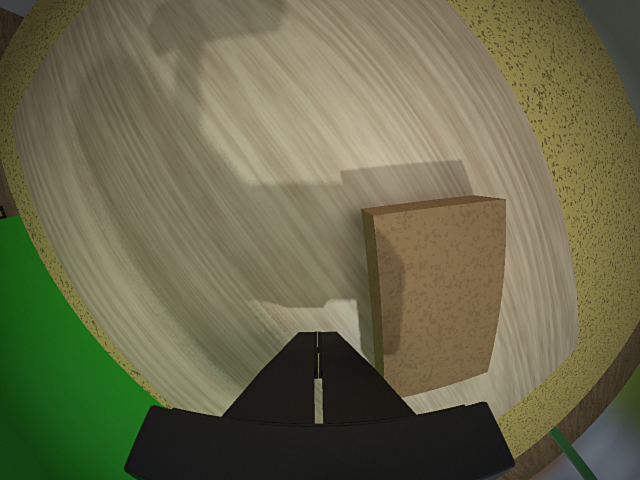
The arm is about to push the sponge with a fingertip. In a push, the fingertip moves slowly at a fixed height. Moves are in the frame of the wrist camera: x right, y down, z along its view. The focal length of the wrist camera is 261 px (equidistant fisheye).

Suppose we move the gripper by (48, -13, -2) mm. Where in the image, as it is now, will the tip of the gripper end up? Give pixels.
(415, 306)

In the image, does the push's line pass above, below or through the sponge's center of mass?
Through it

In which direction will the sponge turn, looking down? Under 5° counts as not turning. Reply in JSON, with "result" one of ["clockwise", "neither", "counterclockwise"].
{"result": "neither"}

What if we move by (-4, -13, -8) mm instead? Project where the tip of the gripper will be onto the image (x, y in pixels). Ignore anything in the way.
(308, 315)

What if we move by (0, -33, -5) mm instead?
(317, 269)
